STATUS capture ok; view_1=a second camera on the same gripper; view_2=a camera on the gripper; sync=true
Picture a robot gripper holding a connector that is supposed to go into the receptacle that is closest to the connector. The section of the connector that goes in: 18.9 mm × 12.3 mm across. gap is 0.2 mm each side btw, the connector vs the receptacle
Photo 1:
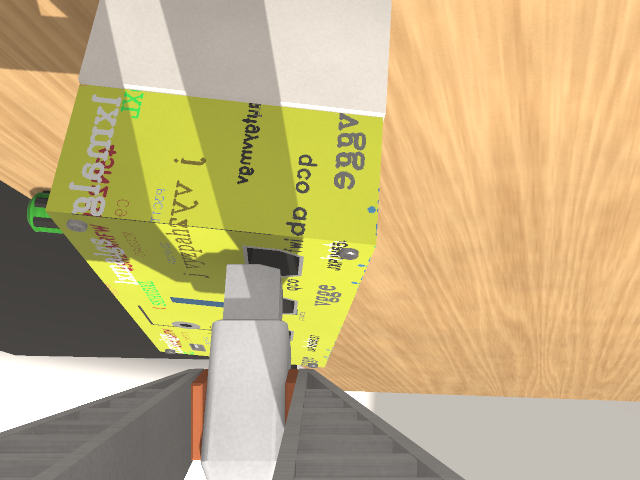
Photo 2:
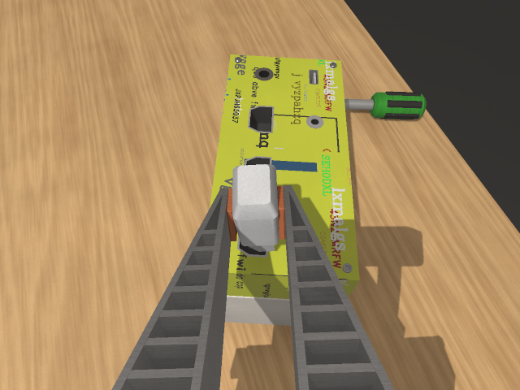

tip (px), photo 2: (260, 232)
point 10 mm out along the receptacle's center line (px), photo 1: (269, 302)
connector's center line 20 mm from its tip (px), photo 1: (252, 358)
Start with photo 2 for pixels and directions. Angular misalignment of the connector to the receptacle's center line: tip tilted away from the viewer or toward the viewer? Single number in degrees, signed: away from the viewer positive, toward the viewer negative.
6
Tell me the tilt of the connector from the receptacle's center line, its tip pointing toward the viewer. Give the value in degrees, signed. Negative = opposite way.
-6
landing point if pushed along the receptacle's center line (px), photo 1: (259, 261)
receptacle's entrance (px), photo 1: (273, 263)
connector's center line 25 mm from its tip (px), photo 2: (257, 212)
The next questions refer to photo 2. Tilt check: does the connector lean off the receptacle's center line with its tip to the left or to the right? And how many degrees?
right, 4 degrees
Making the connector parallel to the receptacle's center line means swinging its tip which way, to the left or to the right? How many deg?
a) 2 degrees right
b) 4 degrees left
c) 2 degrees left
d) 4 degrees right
b
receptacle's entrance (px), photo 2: (253, 236)
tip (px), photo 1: (256, 280)
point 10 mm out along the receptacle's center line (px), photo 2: (253, 226)
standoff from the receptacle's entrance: 0.5 cm
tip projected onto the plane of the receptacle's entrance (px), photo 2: (260, 237)
